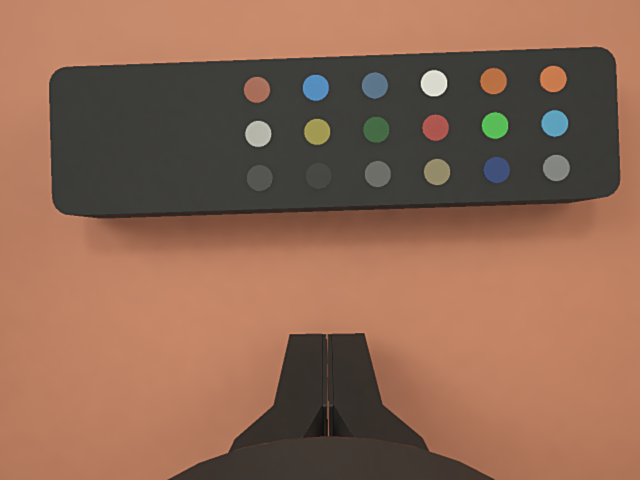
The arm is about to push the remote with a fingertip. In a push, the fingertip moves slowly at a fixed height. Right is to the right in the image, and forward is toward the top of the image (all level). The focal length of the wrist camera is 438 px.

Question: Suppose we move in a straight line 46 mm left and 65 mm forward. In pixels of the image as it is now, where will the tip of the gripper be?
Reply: (174, 135)

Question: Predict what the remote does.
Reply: It slides, and turns clockwise by about 20° (seen from above).

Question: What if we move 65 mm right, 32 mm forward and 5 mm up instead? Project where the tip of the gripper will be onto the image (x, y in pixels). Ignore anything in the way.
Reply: (556, 246)

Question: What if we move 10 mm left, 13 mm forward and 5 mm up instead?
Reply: (293, 313)
